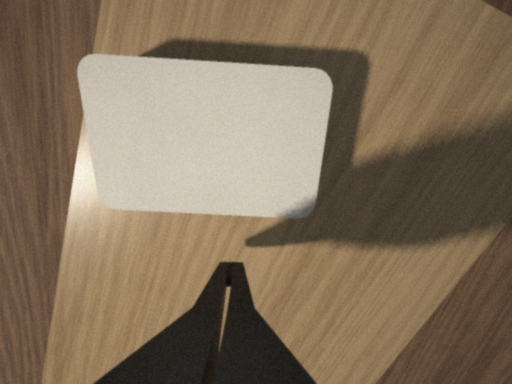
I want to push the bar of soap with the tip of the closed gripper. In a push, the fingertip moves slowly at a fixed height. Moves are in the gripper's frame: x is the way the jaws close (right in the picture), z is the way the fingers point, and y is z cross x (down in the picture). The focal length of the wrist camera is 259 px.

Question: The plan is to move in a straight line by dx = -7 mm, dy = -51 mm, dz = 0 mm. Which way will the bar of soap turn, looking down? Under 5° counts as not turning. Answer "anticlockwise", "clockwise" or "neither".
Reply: neither

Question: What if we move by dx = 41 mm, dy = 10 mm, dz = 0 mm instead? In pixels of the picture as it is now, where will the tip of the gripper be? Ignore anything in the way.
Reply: (306, 281)

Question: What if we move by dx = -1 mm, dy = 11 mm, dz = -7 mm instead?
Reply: (229, 289)

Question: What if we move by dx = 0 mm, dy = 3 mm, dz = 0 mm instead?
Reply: (231, 269)

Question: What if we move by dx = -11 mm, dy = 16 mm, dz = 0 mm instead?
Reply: (212, 288)
